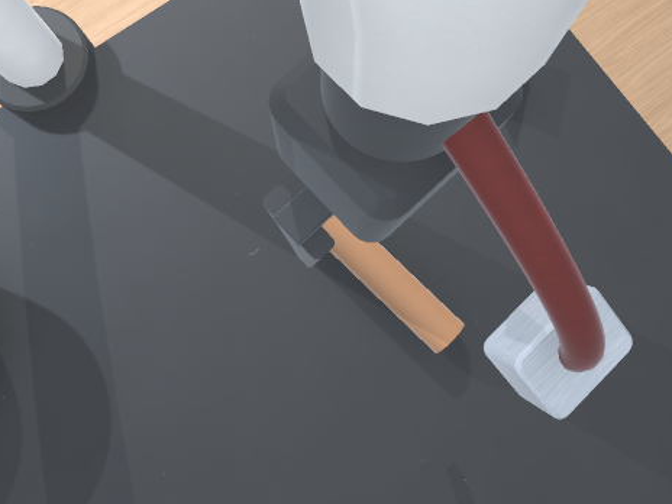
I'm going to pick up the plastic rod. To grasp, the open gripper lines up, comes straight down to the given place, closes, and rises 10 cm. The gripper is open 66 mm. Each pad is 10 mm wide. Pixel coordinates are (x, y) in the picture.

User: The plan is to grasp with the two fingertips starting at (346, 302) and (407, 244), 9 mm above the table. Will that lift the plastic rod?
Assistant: Yes.
